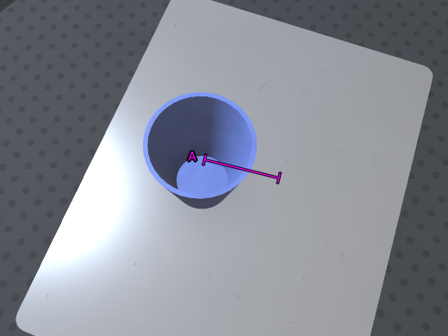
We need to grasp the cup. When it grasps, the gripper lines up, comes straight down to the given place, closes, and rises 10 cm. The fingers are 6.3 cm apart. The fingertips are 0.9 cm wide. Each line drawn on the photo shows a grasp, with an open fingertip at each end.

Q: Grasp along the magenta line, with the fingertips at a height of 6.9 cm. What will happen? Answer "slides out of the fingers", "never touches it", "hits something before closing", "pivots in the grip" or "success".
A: success
